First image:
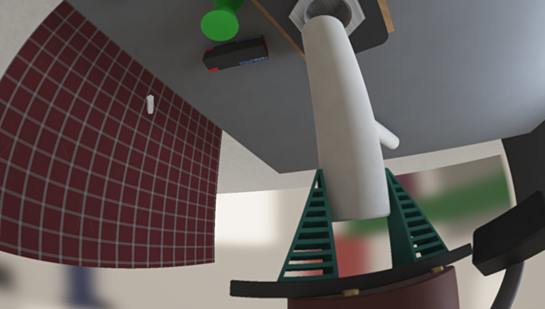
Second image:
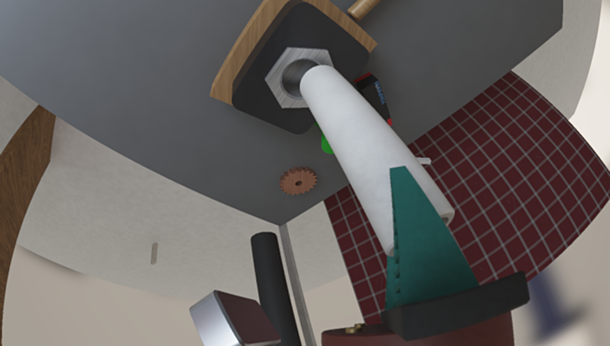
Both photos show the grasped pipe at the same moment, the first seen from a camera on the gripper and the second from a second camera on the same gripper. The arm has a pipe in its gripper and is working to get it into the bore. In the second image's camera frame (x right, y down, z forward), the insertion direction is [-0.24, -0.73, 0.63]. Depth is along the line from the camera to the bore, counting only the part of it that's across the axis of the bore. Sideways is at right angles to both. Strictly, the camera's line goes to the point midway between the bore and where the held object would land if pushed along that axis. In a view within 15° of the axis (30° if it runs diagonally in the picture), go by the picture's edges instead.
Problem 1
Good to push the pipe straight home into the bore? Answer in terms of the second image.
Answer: Not yet. Tilt the pipe's tail end 3° left, pivoting on its tip. Move the pipe 0.0095 m left and 0.0061 m closer to the camera. Then guide it straight in.
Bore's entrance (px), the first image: (328, 15)
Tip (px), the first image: (323, 32)
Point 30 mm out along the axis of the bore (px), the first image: (336, 37)
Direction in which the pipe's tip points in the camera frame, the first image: [-0.02, -0.94, 0.33]
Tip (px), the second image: (320, 85)
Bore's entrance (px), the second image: (303, 79)
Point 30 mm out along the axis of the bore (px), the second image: (313, 98)
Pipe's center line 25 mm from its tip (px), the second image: (332, 100)
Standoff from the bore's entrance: 0.0096 m
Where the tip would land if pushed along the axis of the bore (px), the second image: (317, 79)
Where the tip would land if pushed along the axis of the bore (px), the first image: (321, 26)

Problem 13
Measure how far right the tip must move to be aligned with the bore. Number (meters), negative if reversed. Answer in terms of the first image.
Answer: 0.0082

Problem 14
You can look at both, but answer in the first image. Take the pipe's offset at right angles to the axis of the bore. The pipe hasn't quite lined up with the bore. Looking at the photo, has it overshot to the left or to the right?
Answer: It has overshot to the left.

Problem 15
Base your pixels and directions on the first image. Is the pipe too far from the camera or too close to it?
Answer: Too far from the camera, by 7.8 mm.

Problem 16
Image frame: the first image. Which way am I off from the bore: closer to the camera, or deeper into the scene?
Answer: Deeper into the scene.
